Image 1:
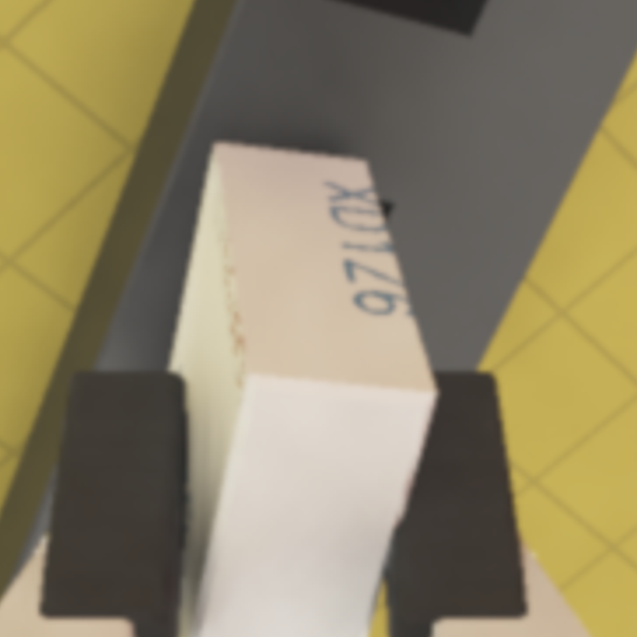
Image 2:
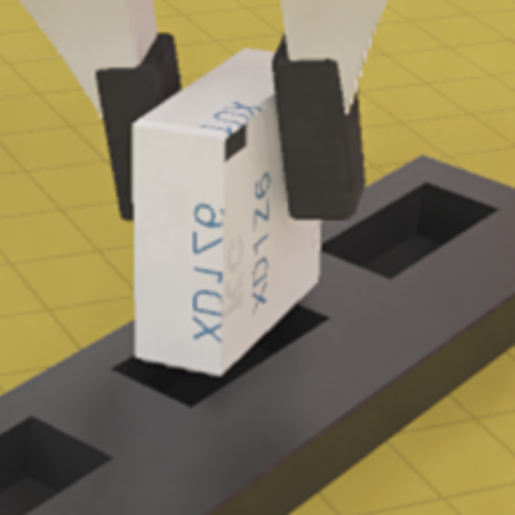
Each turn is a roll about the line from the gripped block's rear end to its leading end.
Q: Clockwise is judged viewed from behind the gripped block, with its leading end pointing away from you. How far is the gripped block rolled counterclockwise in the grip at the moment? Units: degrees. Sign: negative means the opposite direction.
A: -11

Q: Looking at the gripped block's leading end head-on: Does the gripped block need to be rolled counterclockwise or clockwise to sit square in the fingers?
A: clockwise

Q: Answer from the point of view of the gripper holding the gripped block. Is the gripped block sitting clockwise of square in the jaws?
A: yes

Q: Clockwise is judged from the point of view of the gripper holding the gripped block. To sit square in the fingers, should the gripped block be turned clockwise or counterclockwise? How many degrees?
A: 11° counterclockwise
